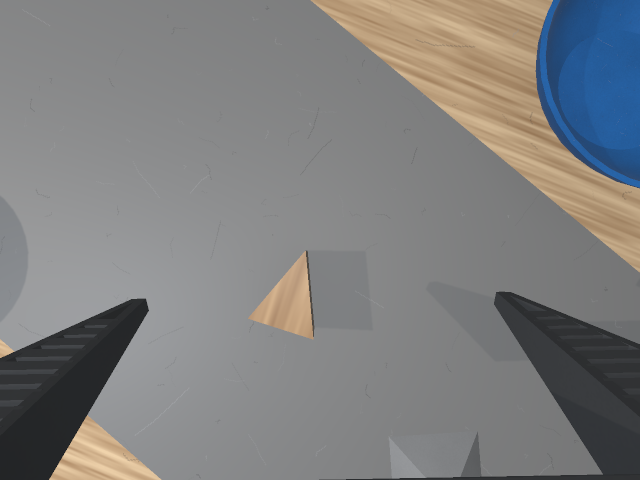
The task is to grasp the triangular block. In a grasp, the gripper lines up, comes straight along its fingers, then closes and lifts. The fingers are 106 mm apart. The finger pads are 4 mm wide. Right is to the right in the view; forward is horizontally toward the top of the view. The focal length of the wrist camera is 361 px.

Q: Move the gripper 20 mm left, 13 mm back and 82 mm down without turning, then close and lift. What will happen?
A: It's held firmly, and lifts cleanly.

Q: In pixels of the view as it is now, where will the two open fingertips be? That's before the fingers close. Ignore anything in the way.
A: [183, 306] and [383, 302]

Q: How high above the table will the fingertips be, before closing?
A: 16 mm
